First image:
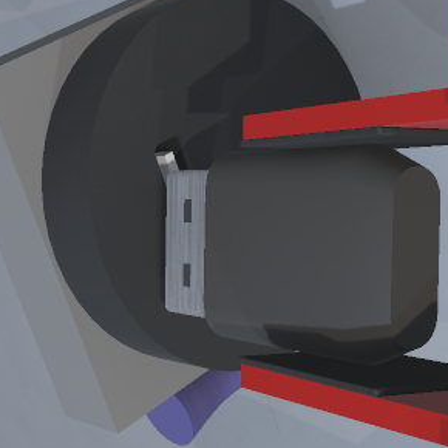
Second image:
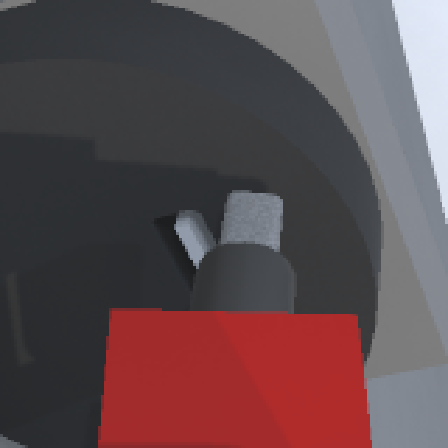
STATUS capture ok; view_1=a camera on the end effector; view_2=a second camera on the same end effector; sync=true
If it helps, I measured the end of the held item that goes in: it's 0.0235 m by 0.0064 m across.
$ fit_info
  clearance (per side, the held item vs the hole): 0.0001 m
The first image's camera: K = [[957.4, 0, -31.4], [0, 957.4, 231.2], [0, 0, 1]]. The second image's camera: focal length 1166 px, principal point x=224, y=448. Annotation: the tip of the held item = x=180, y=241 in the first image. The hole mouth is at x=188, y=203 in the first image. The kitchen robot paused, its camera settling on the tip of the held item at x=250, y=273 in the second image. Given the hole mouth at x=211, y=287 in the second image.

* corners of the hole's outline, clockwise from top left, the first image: x=152, y=147, x=180, y=132, x=222, y=256, x=196, y=273
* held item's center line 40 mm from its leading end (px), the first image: x=377, y=255
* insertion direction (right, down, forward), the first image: [-0.48, -0.03, 0.88]
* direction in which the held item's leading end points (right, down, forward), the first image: [-0.44, -0.04, 0.90]
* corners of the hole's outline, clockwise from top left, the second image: x=147, y=220, x=197, y=207, x=269, y=348, x=223, y=358
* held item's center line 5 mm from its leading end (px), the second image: x=247, y=300
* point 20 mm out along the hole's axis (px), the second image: x=186, y=400
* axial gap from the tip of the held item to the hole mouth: 0.004 m
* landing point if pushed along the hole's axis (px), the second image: x=254, y=252
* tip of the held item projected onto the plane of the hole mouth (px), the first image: x=165, y=240

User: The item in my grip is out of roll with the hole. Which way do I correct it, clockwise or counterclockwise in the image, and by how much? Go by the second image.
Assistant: Counterclockwise, by 25°.

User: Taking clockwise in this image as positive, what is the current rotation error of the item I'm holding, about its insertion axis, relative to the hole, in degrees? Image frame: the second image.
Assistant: +25°

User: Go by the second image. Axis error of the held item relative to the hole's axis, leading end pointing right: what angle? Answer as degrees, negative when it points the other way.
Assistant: -2

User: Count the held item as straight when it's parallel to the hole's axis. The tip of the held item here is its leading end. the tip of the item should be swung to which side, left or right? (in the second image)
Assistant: right

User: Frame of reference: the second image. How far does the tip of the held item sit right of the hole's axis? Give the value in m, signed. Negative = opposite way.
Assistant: +0.004

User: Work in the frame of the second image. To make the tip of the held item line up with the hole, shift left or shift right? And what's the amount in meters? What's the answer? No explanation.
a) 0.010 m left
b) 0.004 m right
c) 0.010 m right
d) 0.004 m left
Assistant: d

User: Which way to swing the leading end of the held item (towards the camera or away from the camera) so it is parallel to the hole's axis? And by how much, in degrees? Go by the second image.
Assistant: towards, 1°

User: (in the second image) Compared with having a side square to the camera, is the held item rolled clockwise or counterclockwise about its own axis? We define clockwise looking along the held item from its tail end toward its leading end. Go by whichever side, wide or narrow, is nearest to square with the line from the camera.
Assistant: counterclockwise

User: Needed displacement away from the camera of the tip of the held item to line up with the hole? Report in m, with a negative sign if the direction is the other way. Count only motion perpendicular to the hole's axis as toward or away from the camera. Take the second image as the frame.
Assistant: +0.007

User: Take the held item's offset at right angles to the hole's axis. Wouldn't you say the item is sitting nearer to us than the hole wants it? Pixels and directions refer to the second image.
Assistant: Yes
